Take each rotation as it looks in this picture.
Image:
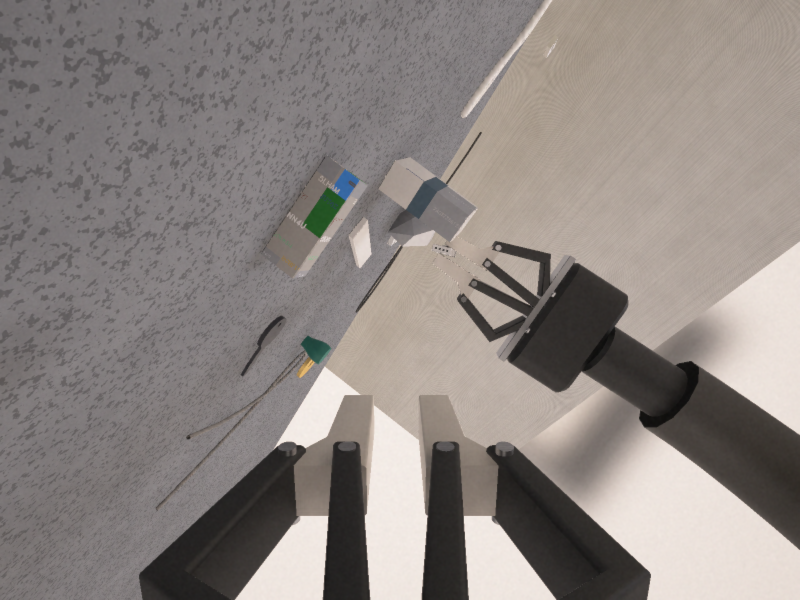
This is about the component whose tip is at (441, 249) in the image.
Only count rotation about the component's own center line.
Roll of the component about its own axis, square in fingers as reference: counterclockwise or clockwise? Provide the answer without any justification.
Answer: counterclockwise
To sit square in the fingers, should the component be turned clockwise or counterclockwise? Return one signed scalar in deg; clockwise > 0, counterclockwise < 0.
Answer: 18
